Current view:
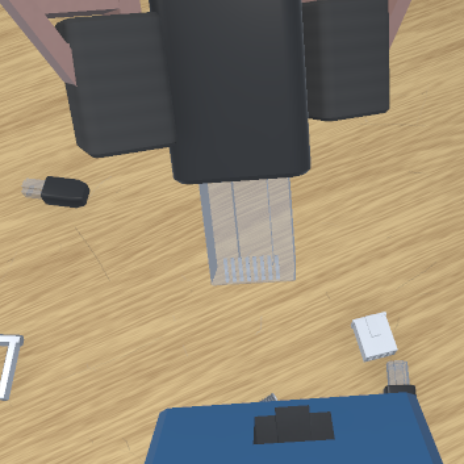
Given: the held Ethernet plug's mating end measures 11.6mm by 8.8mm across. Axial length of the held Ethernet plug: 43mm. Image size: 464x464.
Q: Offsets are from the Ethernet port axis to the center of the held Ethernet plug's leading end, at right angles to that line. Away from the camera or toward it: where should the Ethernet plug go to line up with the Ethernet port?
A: Toward it

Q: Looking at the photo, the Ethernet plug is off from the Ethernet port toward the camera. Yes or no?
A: No

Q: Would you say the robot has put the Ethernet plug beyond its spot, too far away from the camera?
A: Yes

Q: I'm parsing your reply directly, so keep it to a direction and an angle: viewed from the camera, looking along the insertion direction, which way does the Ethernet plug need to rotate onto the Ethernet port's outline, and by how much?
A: counterclockwise 3°

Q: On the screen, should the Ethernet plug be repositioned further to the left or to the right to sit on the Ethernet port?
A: It should be repositioned further to the right.

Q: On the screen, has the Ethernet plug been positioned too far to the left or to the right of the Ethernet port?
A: It has been positioned too far to the left.

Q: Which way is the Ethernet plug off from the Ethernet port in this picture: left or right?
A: left
